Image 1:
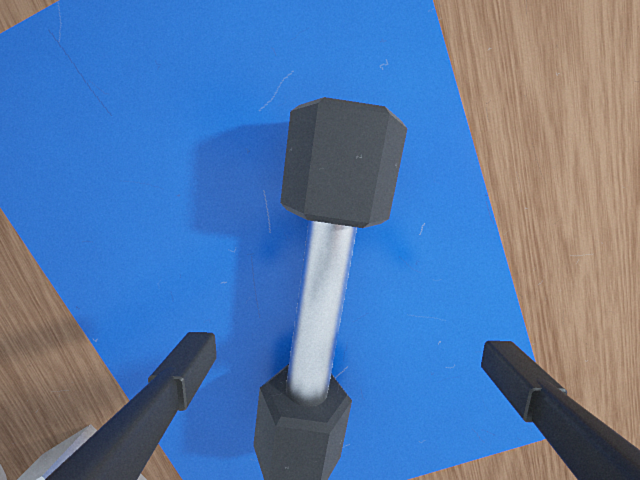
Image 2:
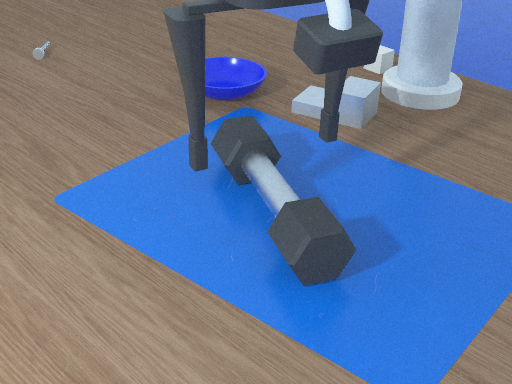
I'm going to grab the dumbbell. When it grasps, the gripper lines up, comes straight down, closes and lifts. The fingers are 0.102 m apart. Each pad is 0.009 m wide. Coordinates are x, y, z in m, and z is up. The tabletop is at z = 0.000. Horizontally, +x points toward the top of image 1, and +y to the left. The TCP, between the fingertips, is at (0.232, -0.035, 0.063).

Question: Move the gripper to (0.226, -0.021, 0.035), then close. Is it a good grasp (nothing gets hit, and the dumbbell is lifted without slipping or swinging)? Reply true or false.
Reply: false

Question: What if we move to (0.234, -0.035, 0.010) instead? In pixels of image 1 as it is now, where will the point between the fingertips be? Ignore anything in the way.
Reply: (341, 289)

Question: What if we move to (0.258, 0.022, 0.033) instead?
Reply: (223, 261)
